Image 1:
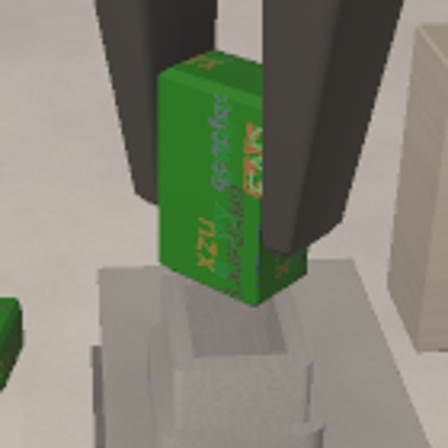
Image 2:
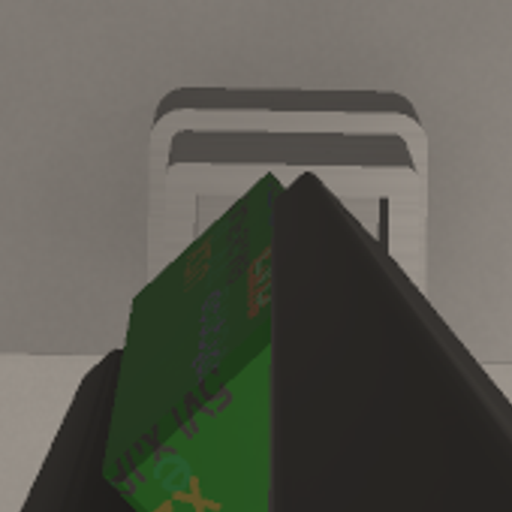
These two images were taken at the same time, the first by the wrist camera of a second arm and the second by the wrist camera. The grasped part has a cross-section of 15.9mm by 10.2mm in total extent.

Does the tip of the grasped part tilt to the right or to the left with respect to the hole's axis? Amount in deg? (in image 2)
0°
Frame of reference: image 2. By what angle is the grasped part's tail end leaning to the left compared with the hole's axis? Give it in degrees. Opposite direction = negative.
0
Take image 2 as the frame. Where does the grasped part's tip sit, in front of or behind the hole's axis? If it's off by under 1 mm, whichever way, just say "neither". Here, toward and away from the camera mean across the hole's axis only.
neither
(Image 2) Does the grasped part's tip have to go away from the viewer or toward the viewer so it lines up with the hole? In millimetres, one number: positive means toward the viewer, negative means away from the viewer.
-0.6
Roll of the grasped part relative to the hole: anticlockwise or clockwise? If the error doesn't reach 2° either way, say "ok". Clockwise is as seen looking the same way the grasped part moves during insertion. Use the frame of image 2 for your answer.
Anticlockwise
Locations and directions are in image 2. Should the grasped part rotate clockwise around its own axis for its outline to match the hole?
Yes
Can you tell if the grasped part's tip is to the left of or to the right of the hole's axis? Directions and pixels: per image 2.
Left
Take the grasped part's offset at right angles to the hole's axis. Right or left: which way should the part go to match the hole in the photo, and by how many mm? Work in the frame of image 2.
Right, 4.3 mm
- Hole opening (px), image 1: (233, 317)
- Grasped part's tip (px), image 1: (232, 275)
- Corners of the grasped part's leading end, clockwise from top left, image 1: (169, 269), (211, 246), (295, 281), (254, 307)
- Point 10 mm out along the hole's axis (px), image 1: (235, 248)
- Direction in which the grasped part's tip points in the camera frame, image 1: [0.00, 0.85, 0.53]
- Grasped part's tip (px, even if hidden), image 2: (241, 273)
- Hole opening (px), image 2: (291, 260)
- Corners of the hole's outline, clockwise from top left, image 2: (195, 193), (388, 197), (386, 327), (192, 323)
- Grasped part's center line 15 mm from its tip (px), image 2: (242, 361)
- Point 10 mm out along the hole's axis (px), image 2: (295, 313)
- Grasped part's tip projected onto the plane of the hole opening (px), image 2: (241, 256)
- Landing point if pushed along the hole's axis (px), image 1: (231, 299)
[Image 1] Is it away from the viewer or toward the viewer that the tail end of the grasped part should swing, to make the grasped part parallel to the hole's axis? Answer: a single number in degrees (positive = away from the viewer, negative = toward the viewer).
0
